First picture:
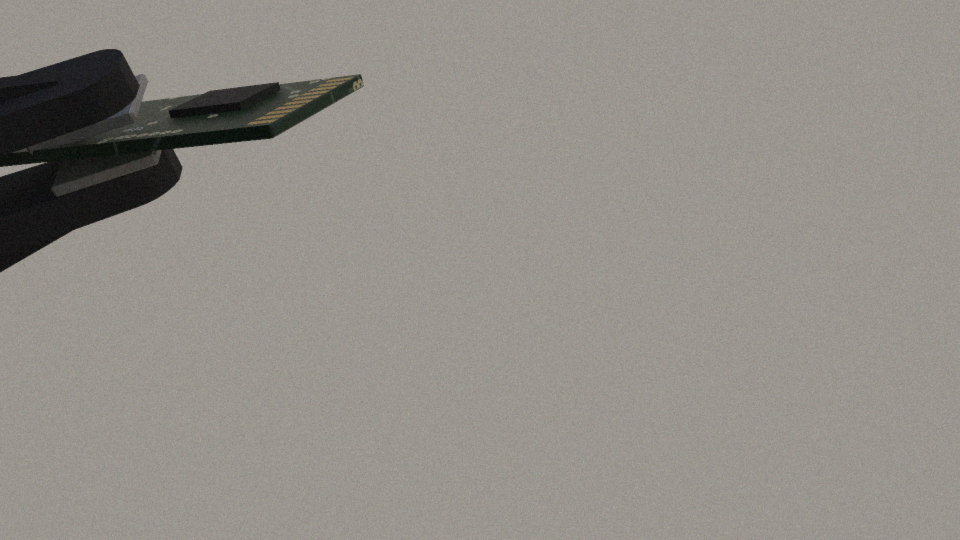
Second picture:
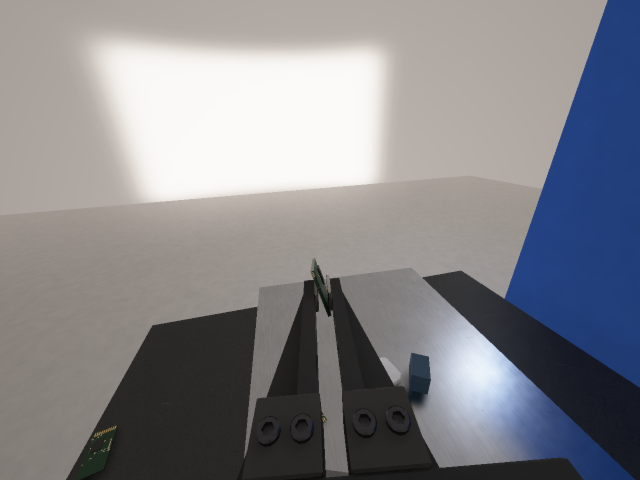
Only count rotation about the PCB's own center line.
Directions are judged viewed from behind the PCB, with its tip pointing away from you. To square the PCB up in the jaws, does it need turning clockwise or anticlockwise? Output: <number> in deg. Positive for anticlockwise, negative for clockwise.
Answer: -17
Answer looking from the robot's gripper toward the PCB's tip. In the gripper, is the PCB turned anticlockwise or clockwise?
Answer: anticlockwise
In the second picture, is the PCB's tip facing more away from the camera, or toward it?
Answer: away
